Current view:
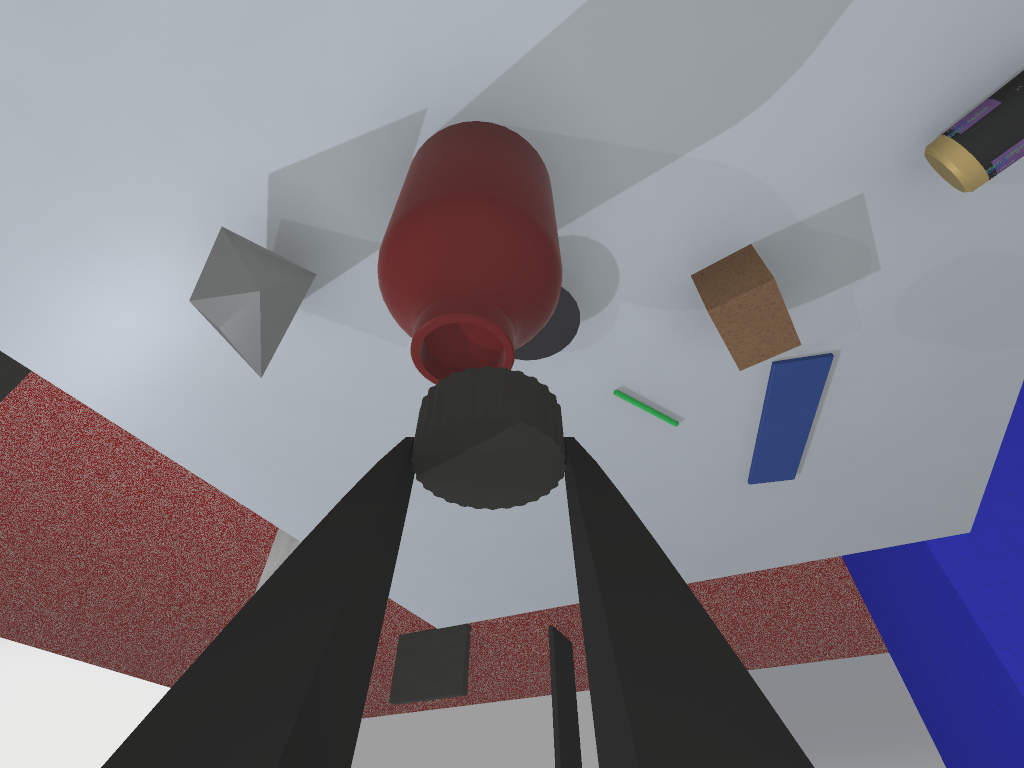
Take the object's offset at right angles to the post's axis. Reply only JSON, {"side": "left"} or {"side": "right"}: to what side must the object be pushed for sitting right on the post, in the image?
{"side": "left"}

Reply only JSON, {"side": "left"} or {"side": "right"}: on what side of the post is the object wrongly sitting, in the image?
{"side": "right"}

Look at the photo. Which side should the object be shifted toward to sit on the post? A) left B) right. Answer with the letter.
A
